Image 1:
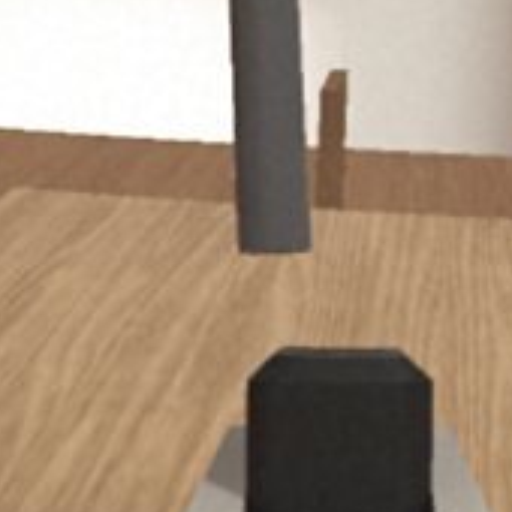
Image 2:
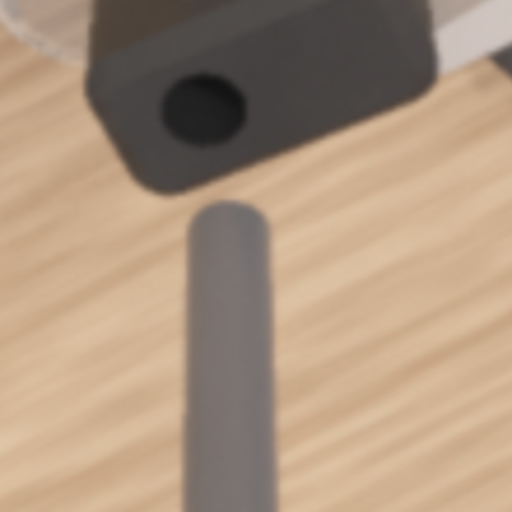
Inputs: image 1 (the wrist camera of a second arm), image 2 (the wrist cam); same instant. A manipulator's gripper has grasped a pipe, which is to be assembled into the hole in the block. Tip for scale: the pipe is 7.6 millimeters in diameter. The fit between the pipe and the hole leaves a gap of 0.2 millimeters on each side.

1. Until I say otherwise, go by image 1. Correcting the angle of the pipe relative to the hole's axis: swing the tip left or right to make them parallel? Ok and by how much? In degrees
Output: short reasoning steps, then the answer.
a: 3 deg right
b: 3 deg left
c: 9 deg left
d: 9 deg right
Tip at (274, 252)
20 mm back along its center line: (266, 58)
If it were straight, that would be at (277, 57)
The difference has a component of 11.8 px left
At about 9.71 px/mm, that's 11.8 / 9.71 = 1.2 mm
Its rear end leans asin(1.2 / 20) = 3° that way, so its tip points right
=> b
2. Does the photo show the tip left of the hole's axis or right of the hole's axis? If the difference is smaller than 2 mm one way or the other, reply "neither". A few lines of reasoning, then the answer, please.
Tip at (274, 252), hole at (344, 349)
Gap along the axis ≈ 9.8 mm
Pushed straight in, it lands at (273, 348)
Its miss has a component of 70.5 px left
Scale that way ≈ 10.0 px/mm
Offset = 70.5 / 10.0 = 7.0 mm
=> Left
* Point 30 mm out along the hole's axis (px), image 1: (346, 54)
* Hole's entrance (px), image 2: (203, 110)
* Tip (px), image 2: (229, 234)
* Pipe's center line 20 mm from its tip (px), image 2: (229, 387)
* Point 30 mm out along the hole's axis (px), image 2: (201, 308)
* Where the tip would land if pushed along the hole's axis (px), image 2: (228, 174)
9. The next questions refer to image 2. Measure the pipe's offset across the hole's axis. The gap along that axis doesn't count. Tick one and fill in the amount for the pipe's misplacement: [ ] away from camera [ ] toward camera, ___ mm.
Away from camera, 6.8 mm
